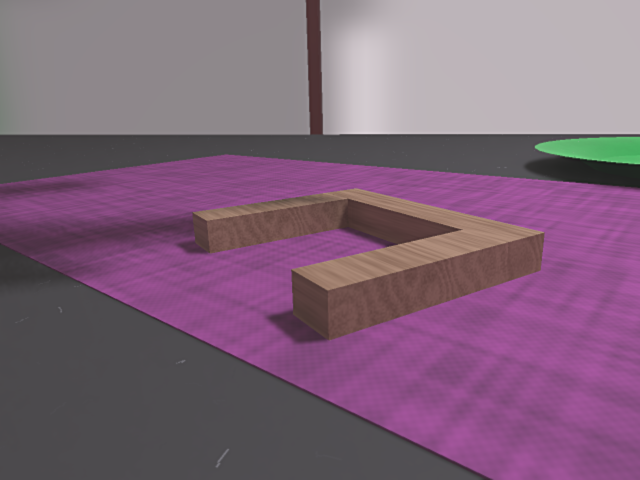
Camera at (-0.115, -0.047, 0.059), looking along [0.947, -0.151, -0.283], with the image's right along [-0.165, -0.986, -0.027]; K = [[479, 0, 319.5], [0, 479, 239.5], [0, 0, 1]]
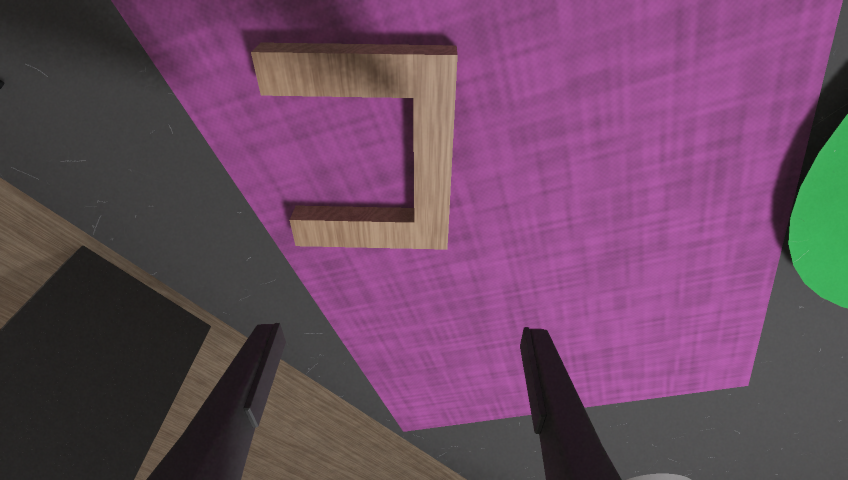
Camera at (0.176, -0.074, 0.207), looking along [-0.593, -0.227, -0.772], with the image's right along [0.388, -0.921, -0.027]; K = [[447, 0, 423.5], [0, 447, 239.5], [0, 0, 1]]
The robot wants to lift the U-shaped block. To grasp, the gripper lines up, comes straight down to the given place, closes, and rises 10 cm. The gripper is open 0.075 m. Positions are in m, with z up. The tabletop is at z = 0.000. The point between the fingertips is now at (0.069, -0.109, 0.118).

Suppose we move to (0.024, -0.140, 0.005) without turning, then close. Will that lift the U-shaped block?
No.

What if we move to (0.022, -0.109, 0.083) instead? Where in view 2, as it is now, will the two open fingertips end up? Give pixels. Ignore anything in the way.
(283, 330) and (455, 333)

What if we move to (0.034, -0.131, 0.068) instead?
(344, 302) and (508, 304)

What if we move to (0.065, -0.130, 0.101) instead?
(351, 317) and (560, 320)
